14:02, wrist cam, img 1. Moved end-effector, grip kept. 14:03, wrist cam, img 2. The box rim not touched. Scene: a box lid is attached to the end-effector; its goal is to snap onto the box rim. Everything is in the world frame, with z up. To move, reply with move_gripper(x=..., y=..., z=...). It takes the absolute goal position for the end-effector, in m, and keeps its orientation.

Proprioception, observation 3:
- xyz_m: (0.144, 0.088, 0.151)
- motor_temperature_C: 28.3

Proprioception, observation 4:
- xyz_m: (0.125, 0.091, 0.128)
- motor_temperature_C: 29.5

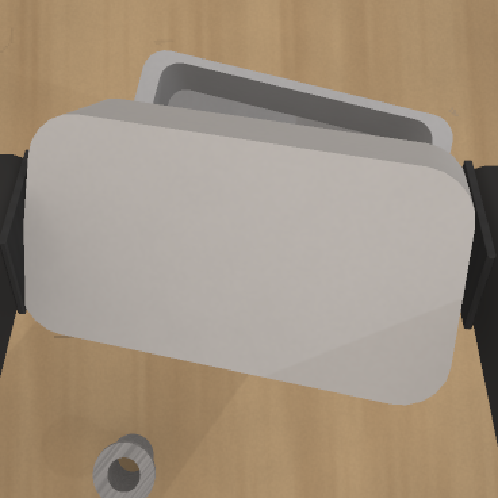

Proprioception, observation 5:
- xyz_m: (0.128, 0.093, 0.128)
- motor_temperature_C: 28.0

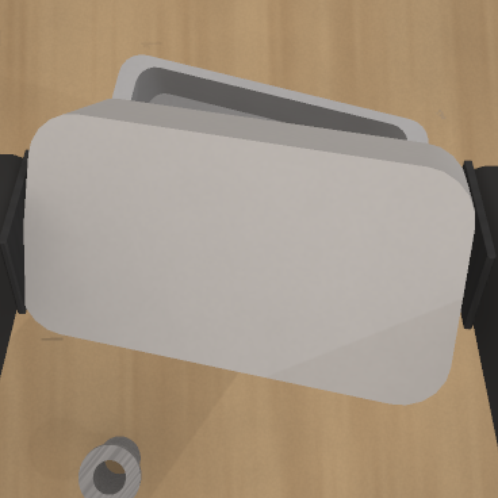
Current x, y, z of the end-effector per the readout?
(0.128, 0.093, 0.128)

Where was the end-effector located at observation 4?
(0.125, 0.091, 0.128)
